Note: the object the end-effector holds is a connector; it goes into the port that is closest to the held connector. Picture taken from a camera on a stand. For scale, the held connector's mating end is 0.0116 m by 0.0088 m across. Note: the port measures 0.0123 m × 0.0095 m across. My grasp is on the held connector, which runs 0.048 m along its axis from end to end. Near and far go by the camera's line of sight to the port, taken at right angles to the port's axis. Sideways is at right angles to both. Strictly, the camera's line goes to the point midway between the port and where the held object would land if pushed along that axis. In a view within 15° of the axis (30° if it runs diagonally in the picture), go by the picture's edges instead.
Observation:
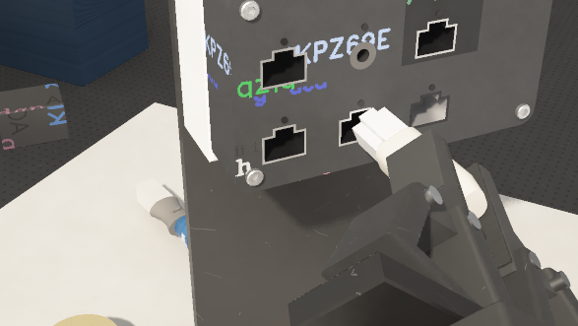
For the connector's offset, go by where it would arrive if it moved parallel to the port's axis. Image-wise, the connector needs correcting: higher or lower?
Lower

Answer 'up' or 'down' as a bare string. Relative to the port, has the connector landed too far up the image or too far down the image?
up

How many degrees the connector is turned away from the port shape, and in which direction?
23° counterclockwise

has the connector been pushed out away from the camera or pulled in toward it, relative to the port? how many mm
pushed out away from the camera, 2.2 mm

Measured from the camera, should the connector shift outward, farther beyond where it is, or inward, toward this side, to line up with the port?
Inward
